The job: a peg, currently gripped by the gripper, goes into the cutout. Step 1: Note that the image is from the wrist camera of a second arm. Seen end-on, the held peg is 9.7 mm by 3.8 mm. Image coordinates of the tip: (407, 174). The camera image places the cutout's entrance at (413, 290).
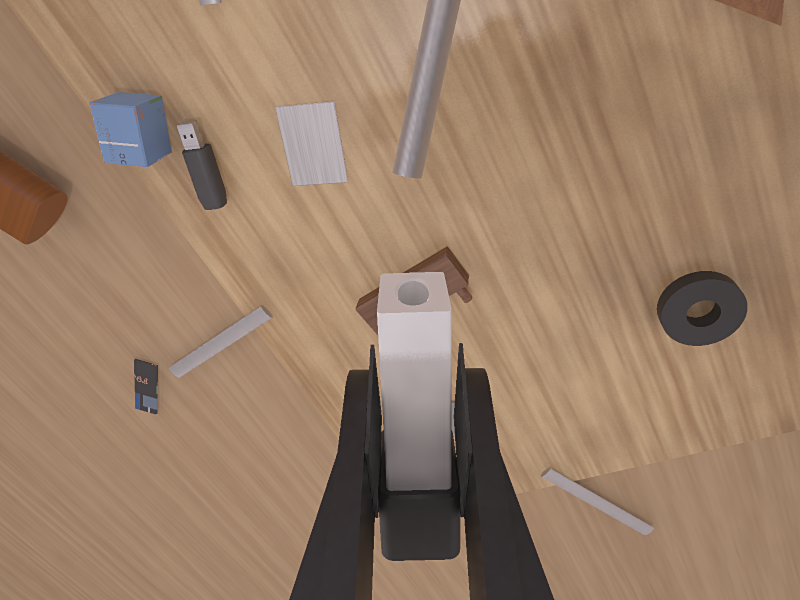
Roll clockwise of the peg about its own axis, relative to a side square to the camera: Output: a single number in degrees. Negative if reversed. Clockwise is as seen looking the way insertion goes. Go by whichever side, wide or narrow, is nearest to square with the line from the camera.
+5
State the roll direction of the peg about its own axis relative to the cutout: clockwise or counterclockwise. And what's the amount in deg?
7° clockwise
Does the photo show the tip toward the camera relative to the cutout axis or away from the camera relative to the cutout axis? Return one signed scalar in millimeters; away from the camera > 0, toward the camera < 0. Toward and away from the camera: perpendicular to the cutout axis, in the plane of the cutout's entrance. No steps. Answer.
-5
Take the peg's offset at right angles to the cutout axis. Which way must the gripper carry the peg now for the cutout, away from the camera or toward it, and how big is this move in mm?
Away from the camera, 5 mm.
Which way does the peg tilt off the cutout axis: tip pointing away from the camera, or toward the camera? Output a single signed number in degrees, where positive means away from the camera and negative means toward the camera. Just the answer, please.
-6
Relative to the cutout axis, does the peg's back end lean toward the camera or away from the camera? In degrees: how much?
6° away
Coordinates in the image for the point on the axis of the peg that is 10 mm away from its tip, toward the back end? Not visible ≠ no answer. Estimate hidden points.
(424, 95)
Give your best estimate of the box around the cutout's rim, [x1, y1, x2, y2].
[397, 278, 428, 304]
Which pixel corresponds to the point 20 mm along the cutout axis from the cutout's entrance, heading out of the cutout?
(409, 155)
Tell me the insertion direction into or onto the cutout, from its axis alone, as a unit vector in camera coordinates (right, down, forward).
[0.03, 0.92, 0.38]
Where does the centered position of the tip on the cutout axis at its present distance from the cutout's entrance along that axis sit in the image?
(409, 169)
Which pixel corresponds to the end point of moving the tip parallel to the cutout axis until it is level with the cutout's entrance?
(411, 302)
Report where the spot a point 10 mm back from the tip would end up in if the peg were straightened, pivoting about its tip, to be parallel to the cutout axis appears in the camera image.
(404, 93)
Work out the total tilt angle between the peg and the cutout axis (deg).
15
